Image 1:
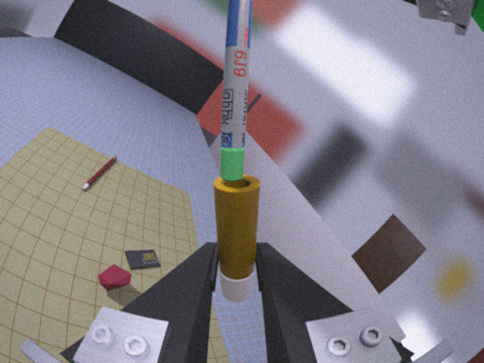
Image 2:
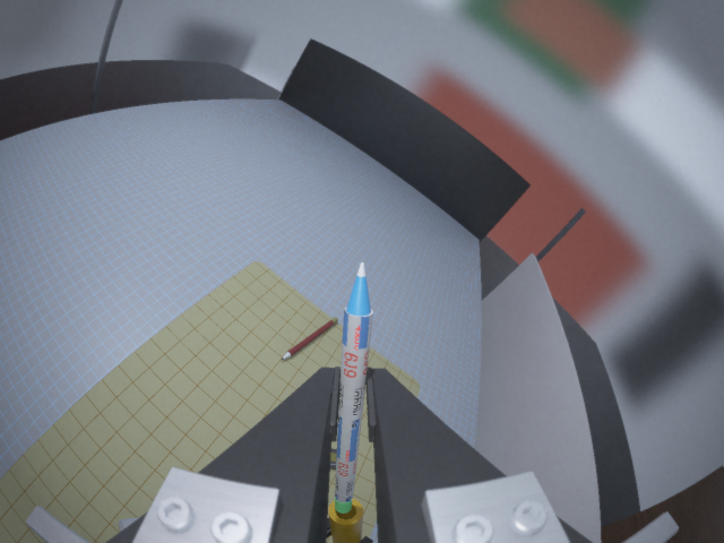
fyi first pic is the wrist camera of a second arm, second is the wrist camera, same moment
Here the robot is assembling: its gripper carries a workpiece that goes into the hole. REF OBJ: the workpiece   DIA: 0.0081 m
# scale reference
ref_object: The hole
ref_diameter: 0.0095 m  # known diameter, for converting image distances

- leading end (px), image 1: [231, 178]
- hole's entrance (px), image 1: [236, 182]
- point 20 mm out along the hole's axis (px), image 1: [237, 125]
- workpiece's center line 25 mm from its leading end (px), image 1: [234, 106]
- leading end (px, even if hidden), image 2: [342, 507]
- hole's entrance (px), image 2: [346, 510]
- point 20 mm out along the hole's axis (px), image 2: [345, 490]
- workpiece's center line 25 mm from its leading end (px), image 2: [345, 481]
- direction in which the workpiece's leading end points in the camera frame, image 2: [-0.08, 0.96, 0.27]
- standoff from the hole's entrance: 1.2 mm
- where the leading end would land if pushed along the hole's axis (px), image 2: [343, 508]
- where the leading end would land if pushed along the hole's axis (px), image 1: [231, 181]
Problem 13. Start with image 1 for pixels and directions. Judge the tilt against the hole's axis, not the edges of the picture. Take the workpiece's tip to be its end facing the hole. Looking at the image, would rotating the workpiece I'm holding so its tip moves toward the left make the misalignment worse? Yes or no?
Yes
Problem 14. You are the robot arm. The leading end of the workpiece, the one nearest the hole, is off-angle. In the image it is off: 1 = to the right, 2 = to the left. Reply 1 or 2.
2
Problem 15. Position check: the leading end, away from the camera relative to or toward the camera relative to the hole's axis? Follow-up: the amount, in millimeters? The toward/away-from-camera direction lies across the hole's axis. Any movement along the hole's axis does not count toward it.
0.1 mm away
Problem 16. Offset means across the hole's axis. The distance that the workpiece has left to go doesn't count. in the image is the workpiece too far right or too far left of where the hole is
too far left
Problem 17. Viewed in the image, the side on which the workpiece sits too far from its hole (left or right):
Left
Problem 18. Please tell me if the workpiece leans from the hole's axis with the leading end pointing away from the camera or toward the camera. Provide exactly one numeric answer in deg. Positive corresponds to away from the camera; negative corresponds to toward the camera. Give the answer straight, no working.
-2
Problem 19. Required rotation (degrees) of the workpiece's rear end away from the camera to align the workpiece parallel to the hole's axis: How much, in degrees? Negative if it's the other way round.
-2
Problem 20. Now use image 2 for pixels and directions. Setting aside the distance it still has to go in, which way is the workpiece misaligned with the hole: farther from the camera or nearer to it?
Farther
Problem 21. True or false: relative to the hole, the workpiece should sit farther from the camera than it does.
False
